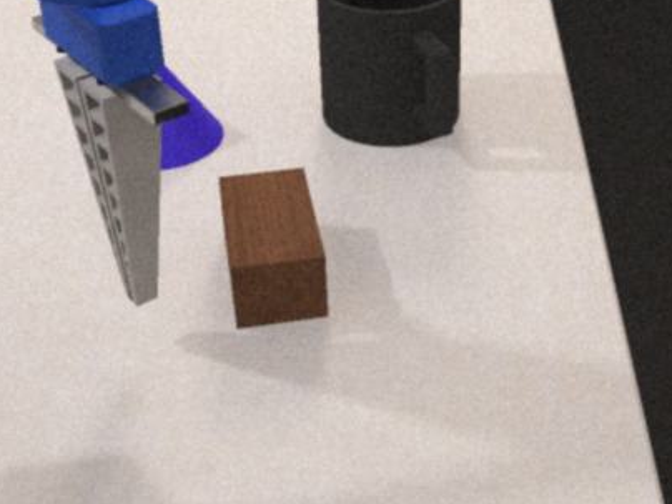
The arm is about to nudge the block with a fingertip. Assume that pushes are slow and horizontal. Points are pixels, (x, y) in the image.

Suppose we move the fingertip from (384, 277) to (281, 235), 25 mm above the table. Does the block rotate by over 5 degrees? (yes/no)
yes
